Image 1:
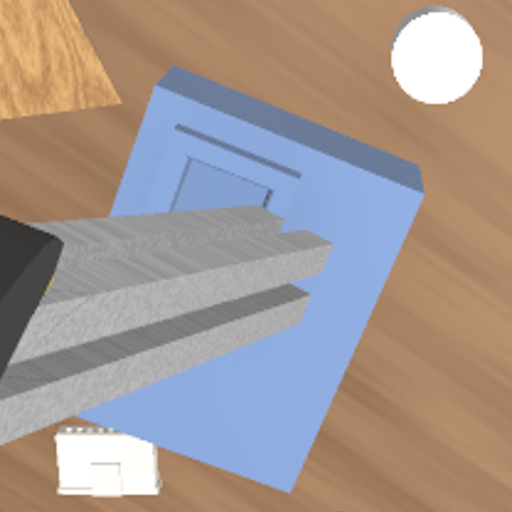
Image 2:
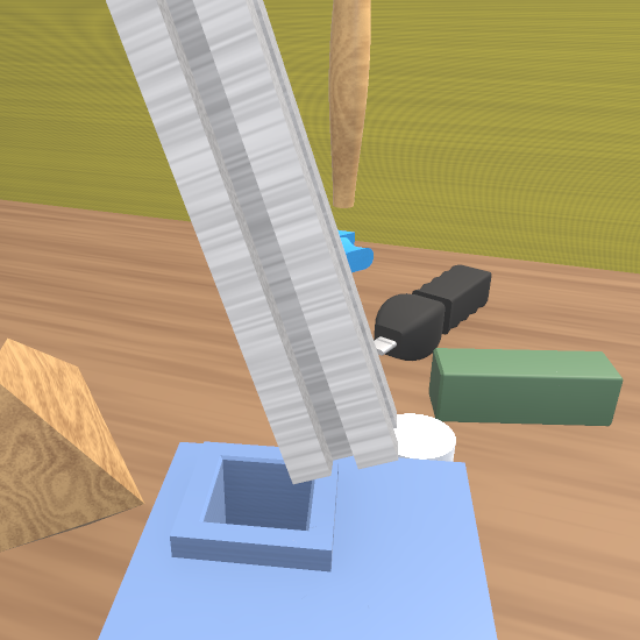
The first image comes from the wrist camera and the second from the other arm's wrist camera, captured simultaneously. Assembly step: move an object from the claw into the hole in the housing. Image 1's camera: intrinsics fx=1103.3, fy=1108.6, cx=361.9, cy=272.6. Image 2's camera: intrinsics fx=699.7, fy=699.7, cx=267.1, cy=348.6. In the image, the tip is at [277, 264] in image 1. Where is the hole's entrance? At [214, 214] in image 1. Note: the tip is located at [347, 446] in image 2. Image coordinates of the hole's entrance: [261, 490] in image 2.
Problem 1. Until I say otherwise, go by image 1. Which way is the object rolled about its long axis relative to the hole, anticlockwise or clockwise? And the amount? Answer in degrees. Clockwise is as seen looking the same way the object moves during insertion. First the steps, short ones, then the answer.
Across its tip, its midline runs from [260, 304] to [295, 224]
Matched to the hole, that would run from [260, 304] to [295, 224]
So it's rolled about 0°
=> 0°
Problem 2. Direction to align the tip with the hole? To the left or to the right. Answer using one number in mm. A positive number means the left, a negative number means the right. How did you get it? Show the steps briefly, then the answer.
Tip at [277, 264], hole at [214, 214]
Gap along the axis ≈ 13.5 mm
Pushed straight in, it lands at [282, 244]
Its miss has a component of 73.6 px to the right
Scale that way ≈ 4.27 px/mm
Offset = 73.6 / 4.27 = 17.2 mm
=> 17.2
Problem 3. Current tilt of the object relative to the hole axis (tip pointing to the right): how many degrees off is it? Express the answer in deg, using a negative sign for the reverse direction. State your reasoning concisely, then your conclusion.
Tip at [277, 264]
50 mm back along its center line: [183, 286]
If it were straight, that would be at [258, 357]
The difference has a component of 92.9 px to the left
At about 5.52 px/mm, that's 92.9 / 5.52 = 16.8 mm
Its back end leans asin(16.8 / 50) = 20° that way, so its tip points to the right
=> 20
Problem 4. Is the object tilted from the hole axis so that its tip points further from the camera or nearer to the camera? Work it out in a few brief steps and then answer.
Tip at [277, 264]
50 mm back along its center line: [183, 286]
If it were straight, that would be at [258, 357]
The difference has a component of 38.5 px nearer to the camera
At about 5.05 px/mm, that's 38.5 / 5.05 = 7.6 mm
Its back end leans asin(7.6 / 50) = 9° that way, so its tip points further from the camera
=> further
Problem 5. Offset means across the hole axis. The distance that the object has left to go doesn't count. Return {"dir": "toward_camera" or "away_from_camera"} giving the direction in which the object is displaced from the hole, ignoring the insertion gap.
{"dir": "away_from_camera"}
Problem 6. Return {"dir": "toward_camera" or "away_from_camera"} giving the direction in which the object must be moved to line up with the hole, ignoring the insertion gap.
{"dir": "toward_camera"}
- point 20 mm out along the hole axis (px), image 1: [203, 241]
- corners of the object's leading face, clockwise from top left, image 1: [257, 205], [334, 243], [298, 323], [223, 284]
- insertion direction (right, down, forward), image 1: [0.00, -0.35, 0.94]
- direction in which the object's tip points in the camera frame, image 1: [0.27, -0.09, 0.96]
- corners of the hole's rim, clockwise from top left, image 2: [222, 457], [313, 463], [305, 528], [202, 519]
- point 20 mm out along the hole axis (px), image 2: [259, 409]
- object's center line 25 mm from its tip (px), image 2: [306, 330]
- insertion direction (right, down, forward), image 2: [0.01, 0.88, 0.47]
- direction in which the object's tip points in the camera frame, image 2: [0.34, 0.90, 0.29]
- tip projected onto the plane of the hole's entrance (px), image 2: [344, 500]
